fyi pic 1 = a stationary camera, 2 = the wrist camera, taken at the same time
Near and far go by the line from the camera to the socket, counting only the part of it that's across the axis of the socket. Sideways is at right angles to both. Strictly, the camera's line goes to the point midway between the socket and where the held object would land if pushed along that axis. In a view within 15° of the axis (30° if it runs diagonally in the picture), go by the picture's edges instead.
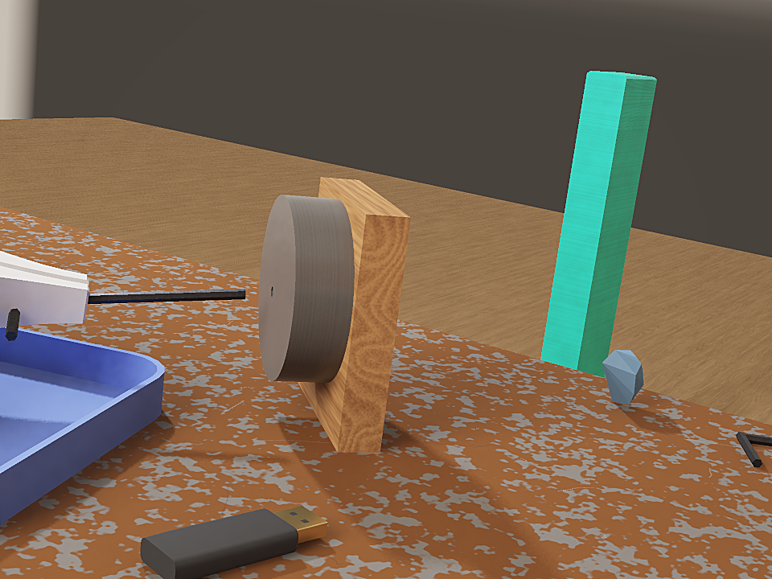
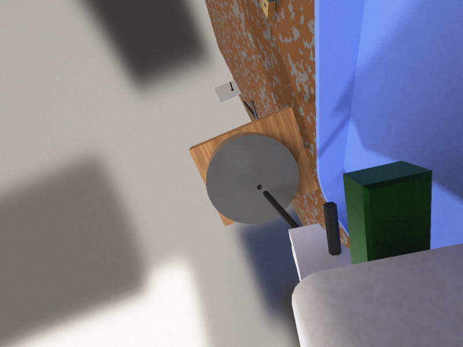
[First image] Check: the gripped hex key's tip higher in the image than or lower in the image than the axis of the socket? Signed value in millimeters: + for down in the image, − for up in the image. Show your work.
Tip at (245, 294), socket at (272, 292)
Gap along the axis ≈ 9.2 mm
Pushed straight in, it lands at (270, 295)
Its miss has a component of 3.5 px down in the image
Scale that way ≈ 2.83 px/mm
Offset = 3.5 / 2.83 = 1.2 mm
Final answer: +1.2
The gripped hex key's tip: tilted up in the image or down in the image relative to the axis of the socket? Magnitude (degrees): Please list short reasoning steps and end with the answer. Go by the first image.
Tip at (245, 294)
50 mm back along its center line: (99, 298)
If it were straight, that would be at (99, 286)
The difference has a component of 11.9 px down in the image
At about 2.93 px/mm, that's 11.9 / 2.93 = 4.1 mm
Its tail end leans asin(4.1 / 50) = 5° that way, so its tip points up in the image
Final answer: up, 5 deg
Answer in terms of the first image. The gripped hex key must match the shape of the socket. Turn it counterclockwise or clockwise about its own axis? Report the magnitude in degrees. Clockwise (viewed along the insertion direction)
Hard to tell from this view: somewhere between 3 deg counterclockwise and 48 deg counterclockwise. A closer look or another angle would help.
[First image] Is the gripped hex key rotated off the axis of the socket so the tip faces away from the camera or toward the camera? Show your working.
If it were straight, the gripped hex key would be seen about 80° from end-on
It's seen about 83° from end-on
Its tail end leans 83 - 80 = 3° away from the camera, so its tip points toward the camera
Final answer: toward
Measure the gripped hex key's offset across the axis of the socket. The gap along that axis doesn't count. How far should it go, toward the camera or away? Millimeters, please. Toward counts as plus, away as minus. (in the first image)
+1.8 mm
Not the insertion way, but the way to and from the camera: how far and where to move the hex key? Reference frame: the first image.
1.8 mm closer to the camera
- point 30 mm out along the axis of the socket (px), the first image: (186, 287)
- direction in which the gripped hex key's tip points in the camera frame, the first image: [0.97, -0.03, 0.24]
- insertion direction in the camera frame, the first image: [0.96, 0.05, 0.28]
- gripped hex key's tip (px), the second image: (265, 192)
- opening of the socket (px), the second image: (259, 187)
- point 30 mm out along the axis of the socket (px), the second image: (269, 205)
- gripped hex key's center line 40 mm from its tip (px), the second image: (290, 222)
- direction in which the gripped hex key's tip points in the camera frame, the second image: [-0.17, -0.27, 0.95]
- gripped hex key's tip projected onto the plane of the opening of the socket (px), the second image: (262, 188)
